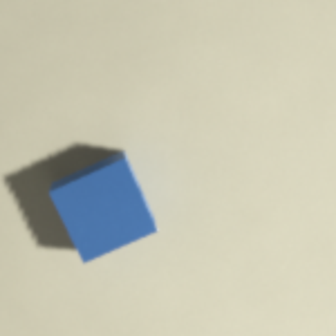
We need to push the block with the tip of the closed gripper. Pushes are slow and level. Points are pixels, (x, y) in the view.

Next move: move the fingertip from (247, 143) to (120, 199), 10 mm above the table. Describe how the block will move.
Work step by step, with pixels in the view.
In the view, it goes mostly left.
The center of mass is at (104, 206).
The push's line passes through the center of mass.
Pushing left, through the center of mass, slides it with almost no turn.
Answer: It slides along with almost no turn.
